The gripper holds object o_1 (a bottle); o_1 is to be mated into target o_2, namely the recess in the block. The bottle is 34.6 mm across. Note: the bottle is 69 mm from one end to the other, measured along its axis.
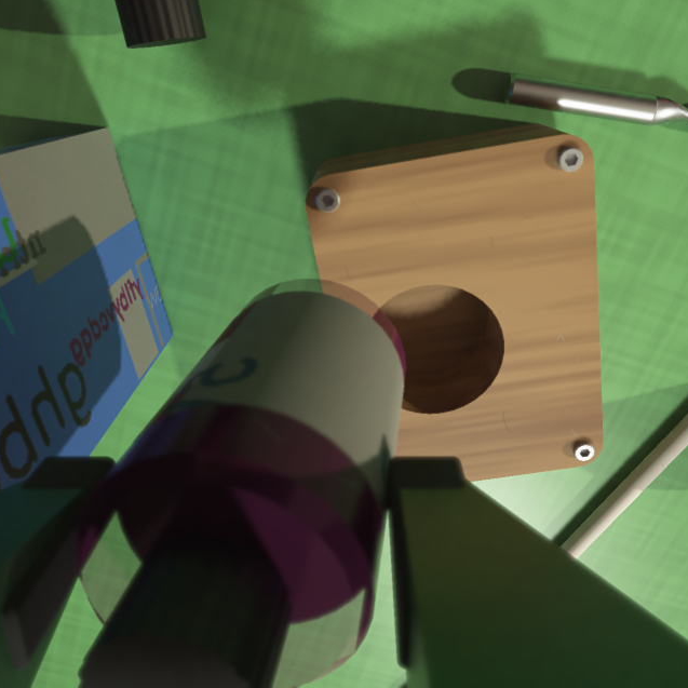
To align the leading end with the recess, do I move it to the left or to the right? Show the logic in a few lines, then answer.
Leading end at x=317, y=359, recess at x=432, y=352
Gap along the axis ≈ 31.7 mm
Pushed straight in, it lands at x=326, y=300
Its miss has a component of 102.5 px to the left
Scale that way ≈ 4.05 px/mm
Offset = 102.5 / 4.05 = 25.3 mm
=> right
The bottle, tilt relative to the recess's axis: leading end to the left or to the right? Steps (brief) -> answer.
Leading end at x=317, y=359
50 mm back along its center line: x=235, y=548
If it were straight, that would be at x=288, y=549
The difference has a component of 53.4 px to the left
At about 8.37 px/mm, that's 53.4 / 8.37 = 6.4 mm
Its back end leans asin(6.4 / 50) = 7° that way, so its leading end points to the right
=> right
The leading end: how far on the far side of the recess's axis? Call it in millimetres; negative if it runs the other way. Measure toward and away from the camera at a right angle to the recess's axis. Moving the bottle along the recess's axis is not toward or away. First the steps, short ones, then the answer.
Leading end at x=317, y=359, recess at x=432, y=352
Gap along the axis ≈ 31.7 mm
Pushed straight in, it lands at x=326, y=300
Its miss has a component of 58.9 px nearer to the camera
Scale that way ≈ 3.71 px/mm
Offset = 58.9 / 3.71 = 15.9 mm
=> -15.9
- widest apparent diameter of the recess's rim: 143 px
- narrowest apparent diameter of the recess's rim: 128 px
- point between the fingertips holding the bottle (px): x=253, y=480
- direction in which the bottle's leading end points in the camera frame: [0.13, -0.37, 0.92]
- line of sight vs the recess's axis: 27°
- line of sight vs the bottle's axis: 29°
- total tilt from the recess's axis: 7°
